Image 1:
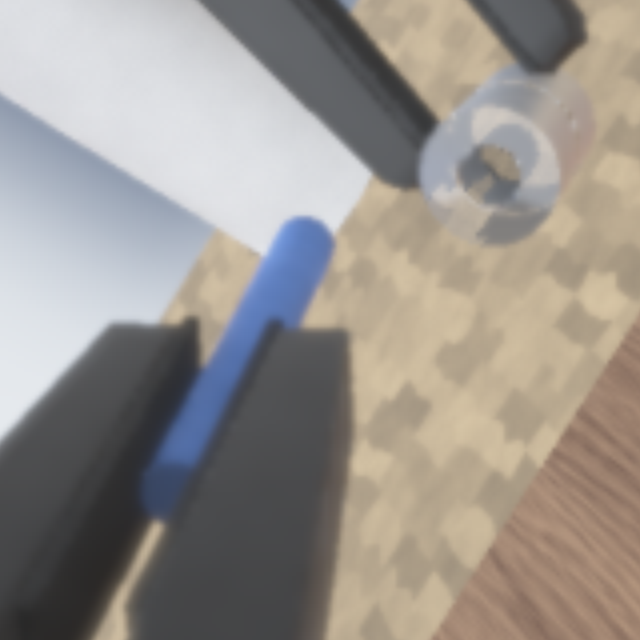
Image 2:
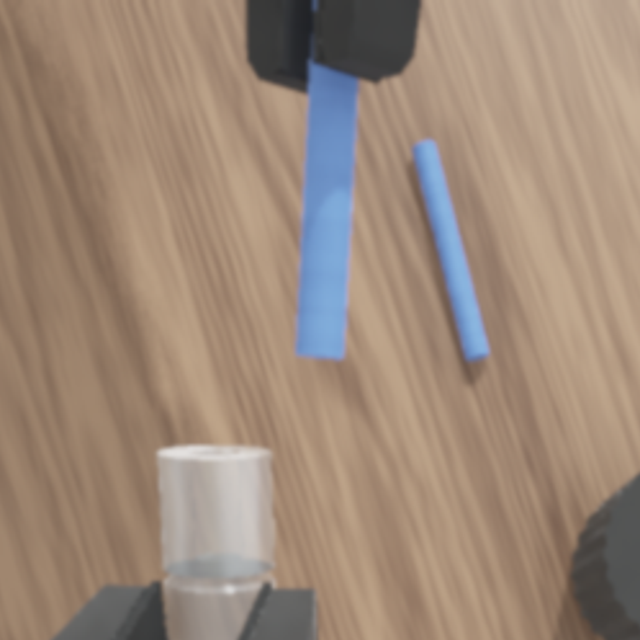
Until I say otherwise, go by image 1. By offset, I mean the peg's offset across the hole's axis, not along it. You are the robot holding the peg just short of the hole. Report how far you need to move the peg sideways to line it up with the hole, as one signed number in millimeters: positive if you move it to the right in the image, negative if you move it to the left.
+11.9 mm
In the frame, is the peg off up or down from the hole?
down
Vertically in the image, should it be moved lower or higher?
Higher
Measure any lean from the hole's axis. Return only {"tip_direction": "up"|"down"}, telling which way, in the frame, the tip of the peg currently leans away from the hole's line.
{"tip_direction": "up"}
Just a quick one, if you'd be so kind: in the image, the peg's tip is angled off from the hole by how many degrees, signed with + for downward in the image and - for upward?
-8°
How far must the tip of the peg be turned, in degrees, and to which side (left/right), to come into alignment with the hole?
3 degrees, right
